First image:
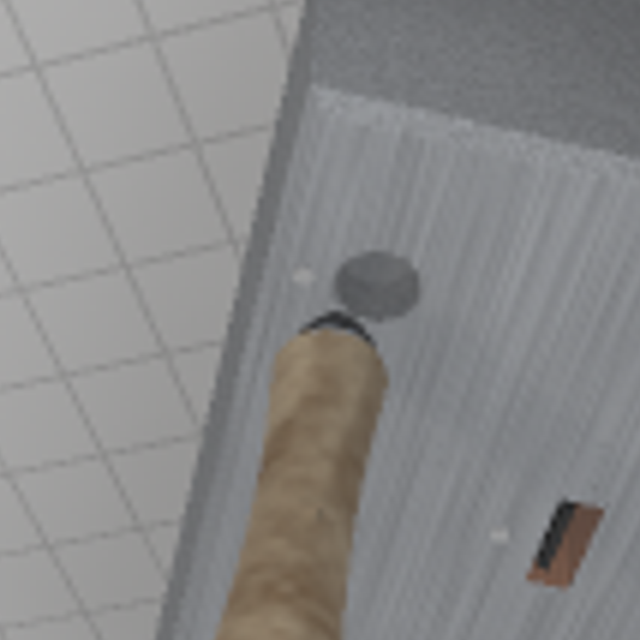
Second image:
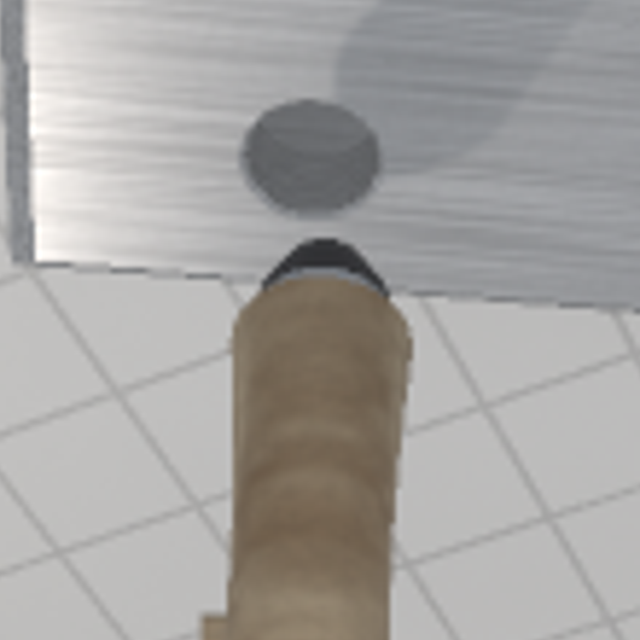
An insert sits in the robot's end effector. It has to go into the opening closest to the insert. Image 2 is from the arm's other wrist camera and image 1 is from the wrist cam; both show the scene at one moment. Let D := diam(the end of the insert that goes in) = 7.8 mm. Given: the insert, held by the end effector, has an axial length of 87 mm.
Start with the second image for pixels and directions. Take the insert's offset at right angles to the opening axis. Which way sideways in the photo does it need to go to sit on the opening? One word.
left
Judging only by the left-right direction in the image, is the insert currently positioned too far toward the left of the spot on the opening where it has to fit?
No
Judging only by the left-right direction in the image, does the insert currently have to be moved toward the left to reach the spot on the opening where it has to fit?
Yes
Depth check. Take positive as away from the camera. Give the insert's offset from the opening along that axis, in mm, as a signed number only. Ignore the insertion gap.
+3.3
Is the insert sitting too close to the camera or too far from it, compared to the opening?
Too far
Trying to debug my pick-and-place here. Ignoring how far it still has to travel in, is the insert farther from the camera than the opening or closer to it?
Farther
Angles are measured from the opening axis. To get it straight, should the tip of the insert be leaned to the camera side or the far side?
Lean it 4.2° to the far side.
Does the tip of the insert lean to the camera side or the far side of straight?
It leans to the camera side, by 4.2°.
